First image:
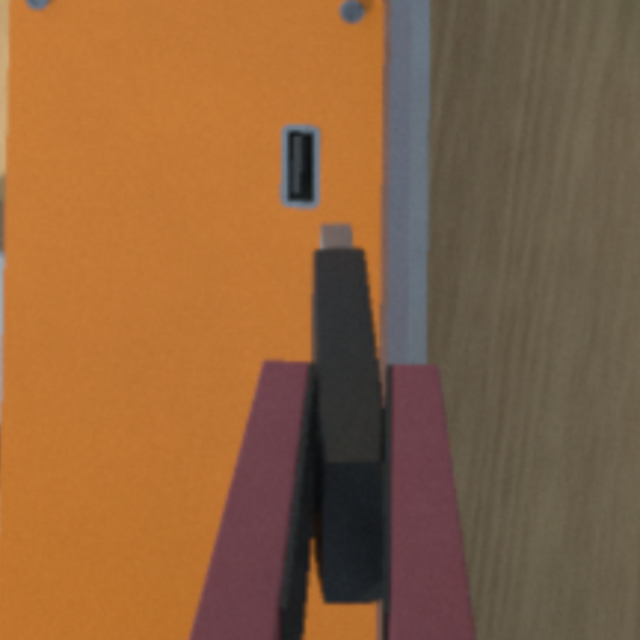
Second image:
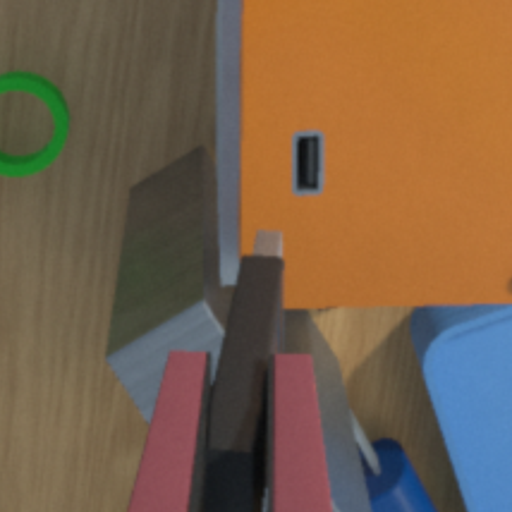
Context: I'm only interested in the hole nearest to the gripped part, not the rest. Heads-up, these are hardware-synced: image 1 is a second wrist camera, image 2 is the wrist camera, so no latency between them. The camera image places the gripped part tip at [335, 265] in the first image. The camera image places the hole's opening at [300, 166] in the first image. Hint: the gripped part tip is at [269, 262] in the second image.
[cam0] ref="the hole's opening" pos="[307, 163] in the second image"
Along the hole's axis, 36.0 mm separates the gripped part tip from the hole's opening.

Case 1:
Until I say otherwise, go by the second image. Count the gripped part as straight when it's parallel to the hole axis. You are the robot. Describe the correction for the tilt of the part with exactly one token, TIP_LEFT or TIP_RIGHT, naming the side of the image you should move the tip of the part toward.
TIP_LEFT
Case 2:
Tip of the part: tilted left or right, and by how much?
Right by 9°
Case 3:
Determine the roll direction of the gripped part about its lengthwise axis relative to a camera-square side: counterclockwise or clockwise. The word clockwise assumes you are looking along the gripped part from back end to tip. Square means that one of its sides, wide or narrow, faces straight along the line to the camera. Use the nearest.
Counterclockwise
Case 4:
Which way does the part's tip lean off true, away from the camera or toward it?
Away
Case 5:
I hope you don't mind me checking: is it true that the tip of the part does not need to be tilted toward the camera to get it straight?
No
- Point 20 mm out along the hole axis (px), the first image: [279, 215]
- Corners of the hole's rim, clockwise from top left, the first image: [287, 130], [314, 131], [313, 202], [286, 201]
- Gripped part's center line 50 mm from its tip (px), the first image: [351, 510]
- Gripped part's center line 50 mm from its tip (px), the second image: [231, 484]
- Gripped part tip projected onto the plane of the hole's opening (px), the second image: [257, 166]
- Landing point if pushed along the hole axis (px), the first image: [363, 167]
